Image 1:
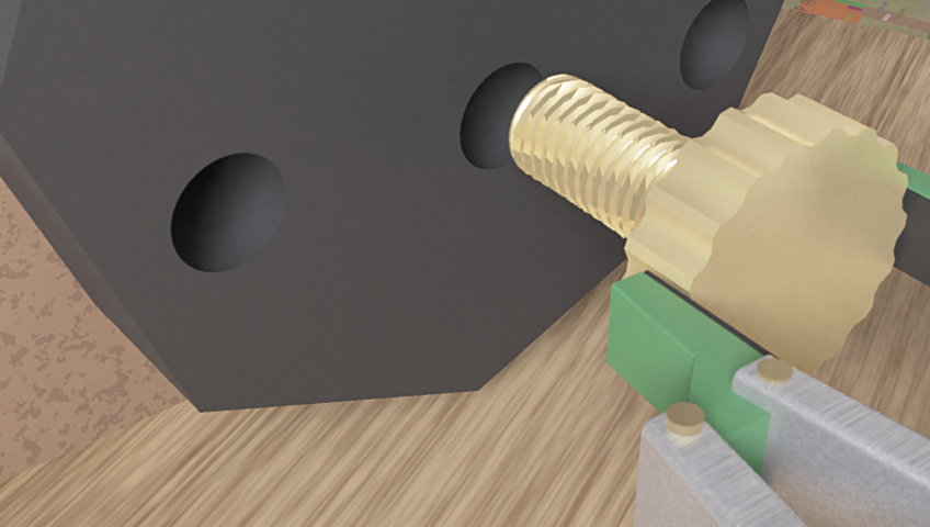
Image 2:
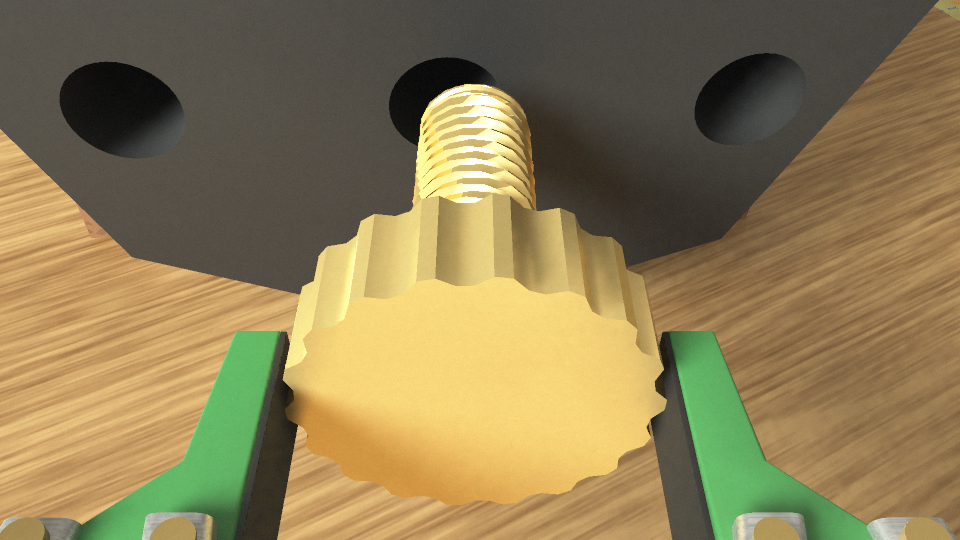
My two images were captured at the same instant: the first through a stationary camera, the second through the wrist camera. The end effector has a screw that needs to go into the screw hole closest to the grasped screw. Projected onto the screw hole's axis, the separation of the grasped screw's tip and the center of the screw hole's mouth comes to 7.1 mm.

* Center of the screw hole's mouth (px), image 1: x=504, y=116
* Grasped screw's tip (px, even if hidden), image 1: x=549, y=123
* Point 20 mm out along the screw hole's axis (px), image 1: x=579, y=161
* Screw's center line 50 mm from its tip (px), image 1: x=747, y=243
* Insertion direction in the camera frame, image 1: [-0.64, -0.45, 0.62]
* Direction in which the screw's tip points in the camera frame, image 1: [-0.57, -0.45, 0.69]
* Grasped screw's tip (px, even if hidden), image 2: x=474, y=128
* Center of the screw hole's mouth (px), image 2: x=446, y=106
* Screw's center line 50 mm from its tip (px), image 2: x=474, y=344
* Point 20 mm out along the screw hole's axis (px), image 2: x=452, y=177
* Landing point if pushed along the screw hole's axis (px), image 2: x=471, y=104
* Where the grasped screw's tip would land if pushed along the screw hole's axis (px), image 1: x=523, y=108
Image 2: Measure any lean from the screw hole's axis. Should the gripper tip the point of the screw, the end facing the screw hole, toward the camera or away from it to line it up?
Toward the camera
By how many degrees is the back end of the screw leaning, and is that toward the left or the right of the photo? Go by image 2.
4.3°, toward the left.
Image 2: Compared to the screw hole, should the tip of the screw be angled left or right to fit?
Left.
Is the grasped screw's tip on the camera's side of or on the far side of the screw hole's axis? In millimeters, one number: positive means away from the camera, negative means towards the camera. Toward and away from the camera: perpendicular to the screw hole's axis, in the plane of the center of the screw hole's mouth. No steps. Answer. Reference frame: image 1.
3.6
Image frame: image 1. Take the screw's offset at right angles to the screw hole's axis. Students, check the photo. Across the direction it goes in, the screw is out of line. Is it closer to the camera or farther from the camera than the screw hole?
Farther
